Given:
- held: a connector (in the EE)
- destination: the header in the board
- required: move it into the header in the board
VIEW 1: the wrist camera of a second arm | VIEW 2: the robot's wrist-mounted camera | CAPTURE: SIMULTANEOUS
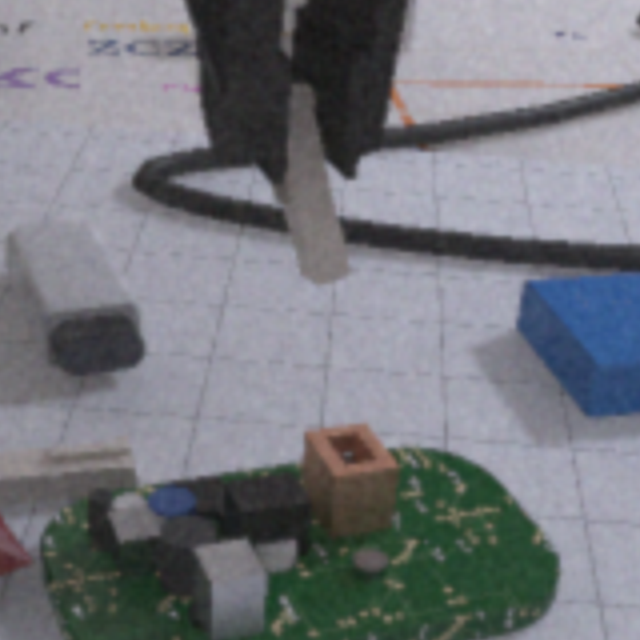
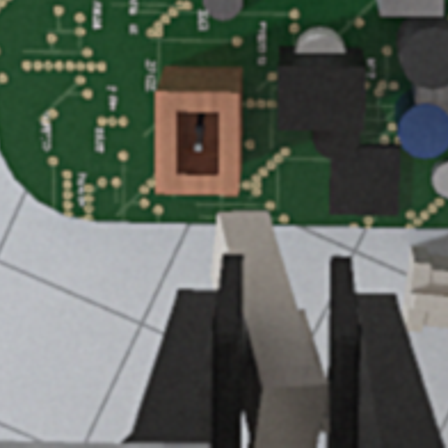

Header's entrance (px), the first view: (351, 448)
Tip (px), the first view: (326, 276)
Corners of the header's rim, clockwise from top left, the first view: (324, 437), (357, 432), (378, 460), (344, 465)
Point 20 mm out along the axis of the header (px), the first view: (364, 312)
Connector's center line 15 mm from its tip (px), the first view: (296, 152)
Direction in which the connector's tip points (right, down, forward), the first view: [0.25, 0.87, 0.42]
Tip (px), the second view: (238, 241)
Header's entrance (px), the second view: (197, 143)
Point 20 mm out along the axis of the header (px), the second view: (183, 214)
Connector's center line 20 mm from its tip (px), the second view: (283, 409)
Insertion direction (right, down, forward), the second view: [0.02, -0.16, 0.99]
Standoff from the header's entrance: 25 mm
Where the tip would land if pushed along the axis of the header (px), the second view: (247, 147)
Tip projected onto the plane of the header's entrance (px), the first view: (312, 453)

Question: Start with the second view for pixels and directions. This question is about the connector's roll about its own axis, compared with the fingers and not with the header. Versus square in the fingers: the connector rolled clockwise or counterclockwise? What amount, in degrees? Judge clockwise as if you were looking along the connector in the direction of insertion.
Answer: Clockwise, 6°

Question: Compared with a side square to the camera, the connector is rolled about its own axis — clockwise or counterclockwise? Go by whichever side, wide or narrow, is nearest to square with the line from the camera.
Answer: Clockwise

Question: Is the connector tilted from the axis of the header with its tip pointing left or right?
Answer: Left

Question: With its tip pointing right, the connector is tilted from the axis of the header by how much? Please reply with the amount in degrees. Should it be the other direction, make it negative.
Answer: -14

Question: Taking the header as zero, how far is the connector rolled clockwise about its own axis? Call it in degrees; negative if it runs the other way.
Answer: 4

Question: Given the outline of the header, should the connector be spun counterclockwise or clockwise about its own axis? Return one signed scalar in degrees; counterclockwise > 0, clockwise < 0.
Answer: 4

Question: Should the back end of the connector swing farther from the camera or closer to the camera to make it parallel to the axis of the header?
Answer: Closer

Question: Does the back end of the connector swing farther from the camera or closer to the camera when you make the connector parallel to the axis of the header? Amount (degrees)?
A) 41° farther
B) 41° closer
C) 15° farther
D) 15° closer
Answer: D

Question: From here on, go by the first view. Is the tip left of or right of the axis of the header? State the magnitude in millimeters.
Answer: Left, 5 mm

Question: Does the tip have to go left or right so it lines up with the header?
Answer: Right
